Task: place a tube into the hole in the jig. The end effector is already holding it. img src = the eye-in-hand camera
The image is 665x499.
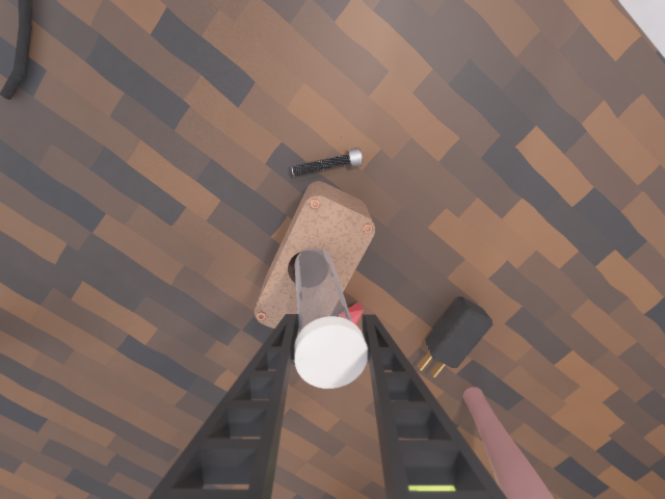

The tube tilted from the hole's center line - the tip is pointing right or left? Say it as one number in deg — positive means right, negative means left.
-5
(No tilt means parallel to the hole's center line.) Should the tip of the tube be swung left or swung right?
It should be swung right.
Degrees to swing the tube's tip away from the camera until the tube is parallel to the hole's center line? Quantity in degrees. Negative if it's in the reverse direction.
-1
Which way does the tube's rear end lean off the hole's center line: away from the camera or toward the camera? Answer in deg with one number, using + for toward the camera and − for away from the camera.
+1
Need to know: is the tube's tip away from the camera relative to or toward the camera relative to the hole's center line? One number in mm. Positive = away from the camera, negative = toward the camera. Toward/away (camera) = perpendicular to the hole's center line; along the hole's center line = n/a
-4.5
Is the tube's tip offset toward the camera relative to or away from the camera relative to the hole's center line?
Toward
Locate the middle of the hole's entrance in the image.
x=307, y=269
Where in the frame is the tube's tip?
x=313, y=264
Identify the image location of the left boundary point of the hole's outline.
x=287, y=268
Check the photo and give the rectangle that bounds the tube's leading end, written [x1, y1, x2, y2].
[296, 248, 330, 280]
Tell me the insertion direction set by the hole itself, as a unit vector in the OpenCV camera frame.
[-0.03, -0.34, 0.94]
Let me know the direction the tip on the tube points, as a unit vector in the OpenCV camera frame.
[-0.12, -0.33, 0.94]
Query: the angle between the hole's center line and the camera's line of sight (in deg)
23
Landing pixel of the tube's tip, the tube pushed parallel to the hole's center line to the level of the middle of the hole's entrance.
x=313, y=262
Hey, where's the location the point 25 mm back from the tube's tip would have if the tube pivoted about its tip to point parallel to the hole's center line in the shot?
x=312, y=282
